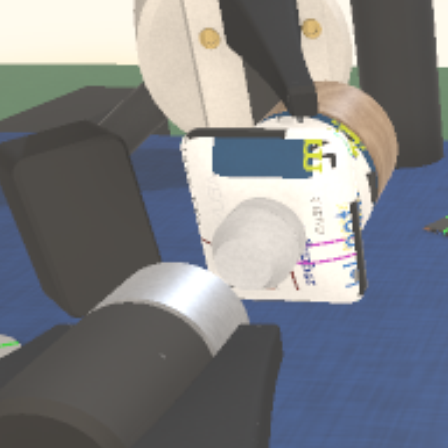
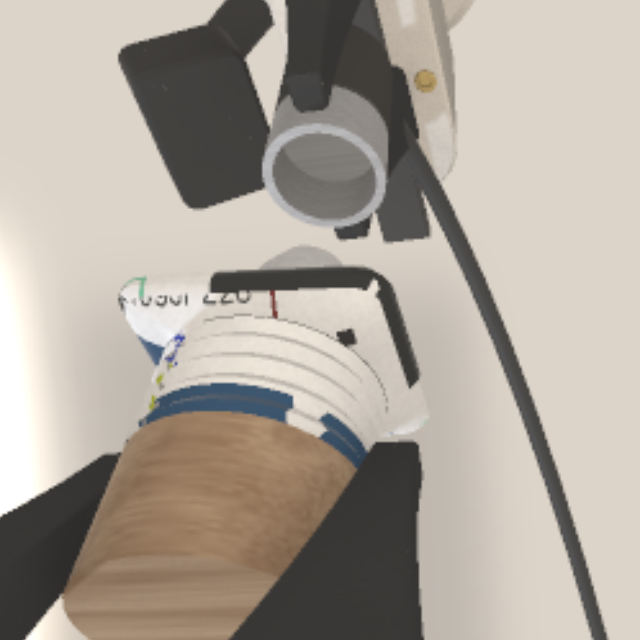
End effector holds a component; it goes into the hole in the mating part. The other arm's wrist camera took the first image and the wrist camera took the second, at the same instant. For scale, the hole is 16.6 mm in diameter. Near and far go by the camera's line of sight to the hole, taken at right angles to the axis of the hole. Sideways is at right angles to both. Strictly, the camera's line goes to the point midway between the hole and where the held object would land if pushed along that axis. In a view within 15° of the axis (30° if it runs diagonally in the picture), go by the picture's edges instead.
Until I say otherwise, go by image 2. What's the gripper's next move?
Swing the component's back end 5.5° to the right and 6.6° nearer to the camera, pivoting on its tip. Move the component 2.2 mm nearer to the camera. Then guide it straight in.
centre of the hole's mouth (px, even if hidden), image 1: (182, 324)
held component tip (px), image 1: (243, 265)
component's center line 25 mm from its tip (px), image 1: (288, 205)
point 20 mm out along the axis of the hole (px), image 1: (226, 275)
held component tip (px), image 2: (312, 270)
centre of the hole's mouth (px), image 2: (325, 178)
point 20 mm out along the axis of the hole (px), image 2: (314, 248)
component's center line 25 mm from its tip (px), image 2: (275, 394)
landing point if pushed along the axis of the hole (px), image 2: (324, 189)
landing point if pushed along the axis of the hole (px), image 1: (196, 320)
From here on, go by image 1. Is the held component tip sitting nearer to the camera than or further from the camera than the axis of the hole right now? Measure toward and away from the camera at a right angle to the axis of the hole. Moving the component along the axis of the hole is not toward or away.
nearer
